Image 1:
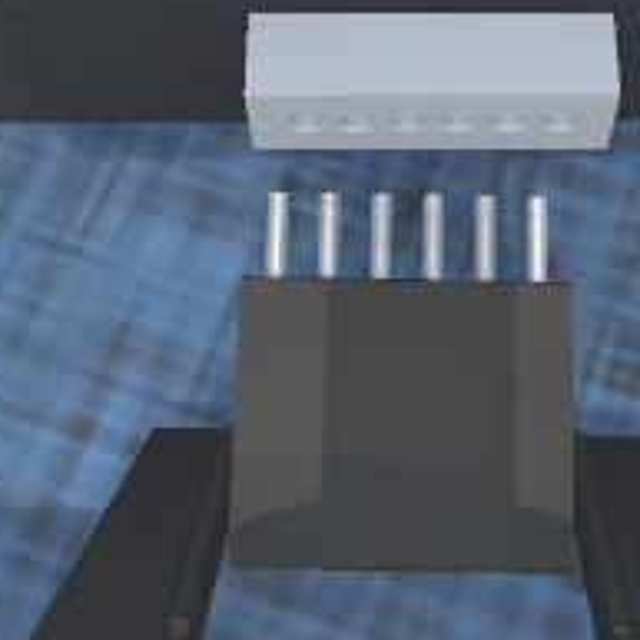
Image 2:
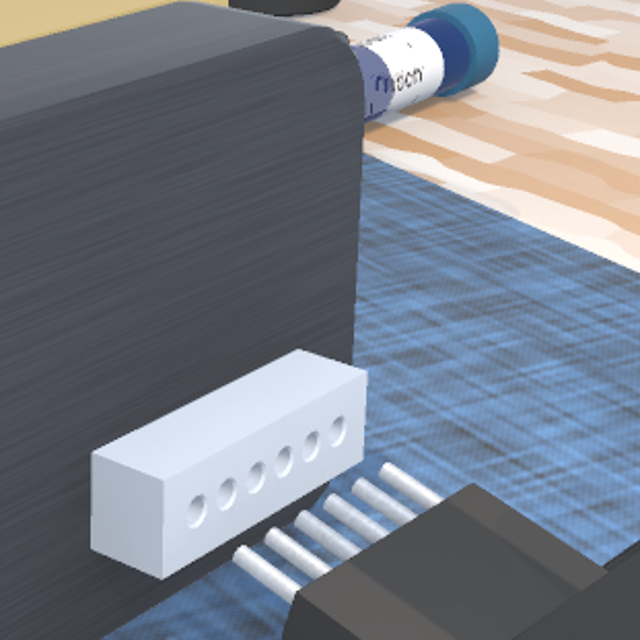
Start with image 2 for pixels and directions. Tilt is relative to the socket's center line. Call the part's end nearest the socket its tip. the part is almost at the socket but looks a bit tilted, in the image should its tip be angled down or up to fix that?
its tip should be angled down.
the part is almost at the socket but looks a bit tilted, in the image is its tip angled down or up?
its tip is angled up.
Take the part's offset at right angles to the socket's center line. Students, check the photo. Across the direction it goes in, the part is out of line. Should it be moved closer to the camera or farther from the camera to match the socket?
Farther
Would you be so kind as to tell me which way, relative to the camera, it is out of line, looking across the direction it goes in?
Toward the camera
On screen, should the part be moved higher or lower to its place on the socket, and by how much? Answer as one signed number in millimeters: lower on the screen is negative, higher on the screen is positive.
+2 mm
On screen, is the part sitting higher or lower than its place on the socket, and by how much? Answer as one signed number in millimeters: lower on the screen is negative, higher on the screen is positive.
-2 mm
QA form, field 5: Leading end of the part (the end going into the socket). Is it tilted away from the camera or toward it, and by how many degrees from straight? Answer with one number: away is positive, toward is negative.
-7°
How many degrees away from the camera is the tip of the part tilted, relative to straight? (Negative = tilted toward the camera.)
-7°
